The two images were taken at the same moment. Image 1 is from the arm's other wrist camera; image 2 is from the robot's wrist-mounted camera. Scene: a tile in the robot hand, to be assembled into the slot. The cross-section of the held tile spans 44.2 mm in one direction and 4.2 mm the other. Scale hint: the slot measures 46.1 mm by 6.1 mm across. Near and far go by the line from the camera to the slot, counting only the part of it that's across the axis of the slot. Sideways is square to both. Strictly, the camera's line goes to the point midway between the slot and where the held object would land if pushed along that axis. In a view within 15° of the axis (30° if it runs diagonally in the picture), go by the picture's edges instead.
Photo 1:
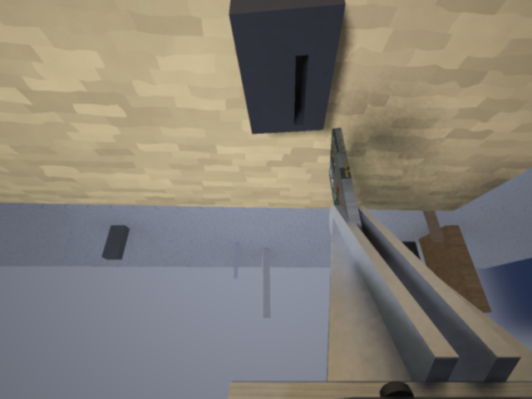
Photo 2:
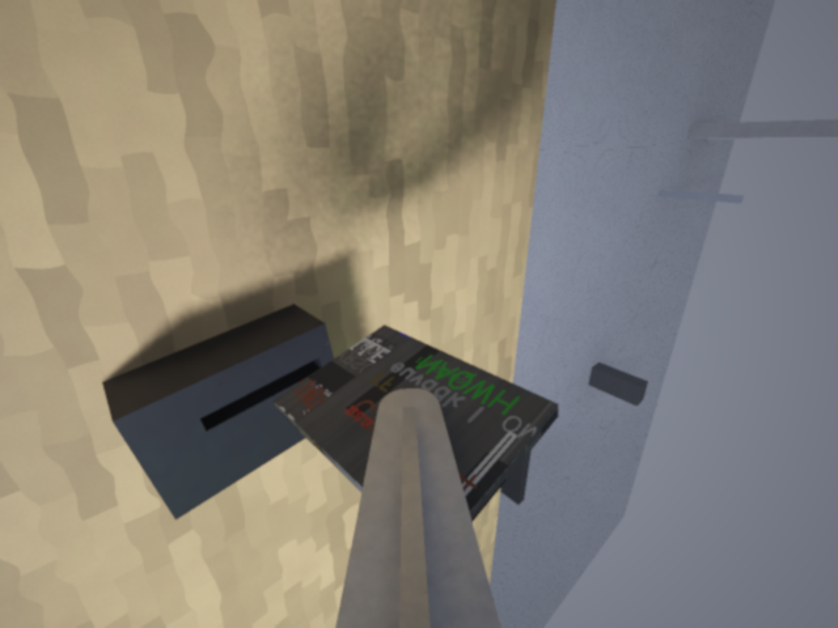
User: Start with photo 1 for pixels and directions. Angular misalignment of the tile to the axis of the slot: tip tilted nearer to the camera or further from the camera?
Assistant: Nearer
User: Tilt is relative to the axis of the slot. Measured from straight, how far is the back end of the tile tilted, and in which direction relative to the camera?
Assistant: 2.0°, away from the camera
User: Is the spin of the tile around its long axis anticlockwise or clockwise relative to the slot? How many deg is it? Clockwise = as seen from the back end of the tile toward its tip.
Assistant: Anticlockwise, 6.4°
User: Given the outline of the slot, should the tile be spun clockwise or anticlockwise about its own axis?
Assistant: Clockwise
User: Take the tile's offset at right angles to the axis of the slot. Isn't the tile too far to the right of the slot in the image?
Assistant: Yes
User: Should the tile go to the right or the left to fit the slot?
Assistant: It should go to the left.
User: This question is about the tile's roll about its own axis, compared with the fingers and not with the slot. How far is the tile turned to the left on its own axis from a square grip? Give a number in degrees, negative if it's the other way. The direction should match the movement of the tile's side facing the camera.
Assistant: 10.7
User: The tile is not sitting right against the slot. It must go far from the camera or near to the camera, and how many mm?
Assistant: Near to the camera, by 19.6 mm.
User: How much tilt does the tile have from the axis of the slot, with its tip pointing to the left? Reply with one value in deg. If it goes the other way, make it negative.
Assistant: 1.0
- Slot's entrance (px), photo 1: (300, 95)
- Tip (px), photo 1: (334, 154)
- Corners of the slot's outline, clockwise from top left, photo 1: (295, 55), (308, 54), (303, 124), (293, 125)
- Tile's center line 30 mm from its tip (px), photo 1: (343, 203)
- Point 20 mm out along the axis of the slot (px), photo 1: (302, 122)
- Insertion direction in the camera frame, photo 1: [-0.01, -0.89, 0.46]
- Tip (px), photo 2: (335, 363)
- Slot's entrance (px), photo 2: (267, 391)
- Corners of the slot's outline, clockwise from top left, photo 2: (199, 418), (319, 357), (322, 369), (206, 431)
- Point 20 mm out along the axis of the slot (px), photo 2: (290, 417)
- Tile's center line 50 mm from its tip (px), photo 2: (447, 437)
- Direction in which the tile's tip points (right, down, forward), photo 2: [-0.69, -0.26, 0.68]
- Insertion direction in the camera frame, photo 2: [-0.67, -0.29, 0.68]
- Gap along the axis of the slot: 29.0 mm
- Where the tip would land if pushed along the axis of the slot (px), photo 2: (295, 334)
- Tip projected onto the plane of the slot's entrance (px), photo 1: (327, 115)
